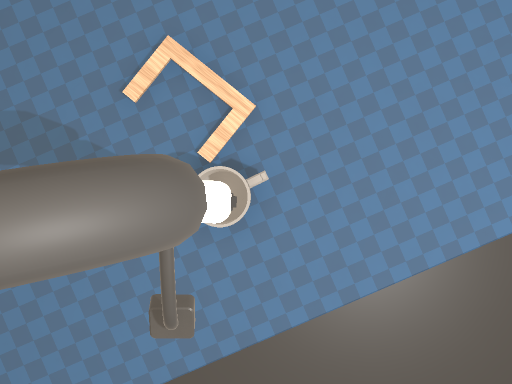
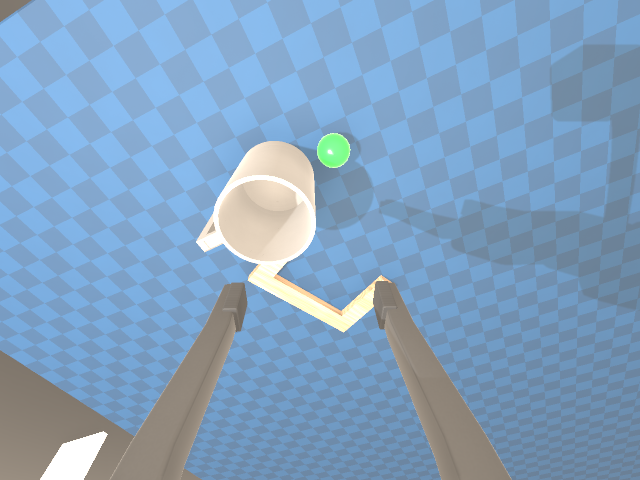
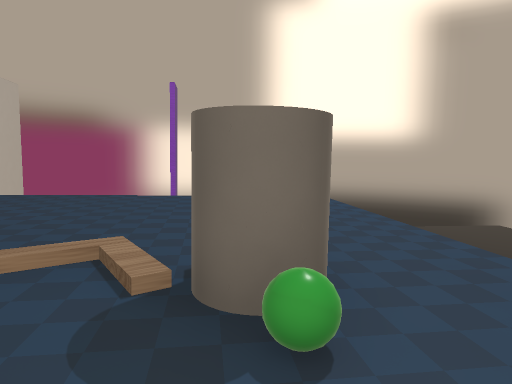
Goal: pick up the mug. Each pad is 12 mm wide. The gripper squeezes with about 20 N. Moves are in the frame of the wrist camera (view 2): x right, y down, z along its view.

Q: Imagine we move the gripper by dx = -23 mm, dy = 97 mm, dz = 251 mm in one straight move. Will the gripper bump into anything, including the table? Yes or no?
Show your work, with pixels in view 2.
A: Path of the gripper's tip: (310, 292) to (299, 332)
Height above the table: 182 mm to 19 mm
Nothing is in the way.
Answer: No
